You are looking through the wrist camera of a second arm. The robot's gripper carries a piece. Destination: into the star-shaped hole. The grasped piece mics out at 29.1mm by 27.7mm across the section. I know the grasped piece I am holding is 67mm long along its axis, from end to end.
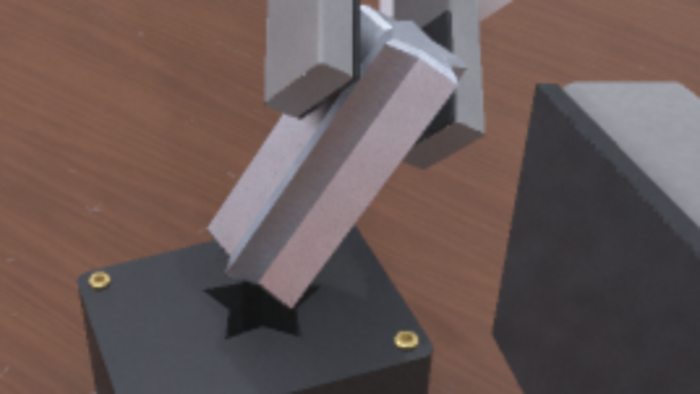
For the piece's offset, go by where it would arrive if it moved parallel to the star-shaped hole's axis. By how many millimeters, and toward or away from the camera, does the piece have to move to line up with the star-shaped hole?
3.6 mm toward the camera.
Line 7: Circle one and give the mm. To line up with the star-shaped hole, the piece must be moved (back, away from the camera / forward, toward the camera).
Forward, toward the camera, 3.6 mm
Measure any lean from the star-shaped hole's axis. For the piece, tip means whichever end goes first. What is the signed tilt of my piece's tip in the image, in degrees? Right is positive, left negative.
-33°
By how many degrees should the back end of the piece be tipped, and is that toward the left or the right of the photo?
33°, toward the left.
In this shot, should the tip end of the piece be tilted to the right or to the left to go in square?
It should be tilted to the right.
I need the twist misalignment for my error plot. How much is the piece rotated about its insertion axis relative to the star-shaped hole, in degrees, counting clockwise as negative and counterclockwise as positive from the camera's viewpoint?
-5°
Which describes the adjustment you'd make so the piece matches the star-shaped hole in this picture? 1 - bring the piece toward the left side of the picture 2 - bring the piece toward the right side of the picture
2
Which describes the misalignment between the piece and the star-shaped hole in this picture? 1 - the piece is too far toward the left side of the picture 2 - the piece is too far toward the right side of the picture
1
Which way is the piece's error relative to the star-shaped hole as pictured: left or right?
Left
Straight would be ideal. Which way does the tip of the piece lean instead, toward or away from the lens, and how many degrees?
Toward the lens, 13°
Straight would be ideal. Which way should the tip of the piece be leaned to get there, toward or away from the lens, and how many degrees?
Away from the lens, 13°
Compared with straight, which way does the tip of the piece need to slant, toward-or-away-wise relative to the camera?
Away from the camera
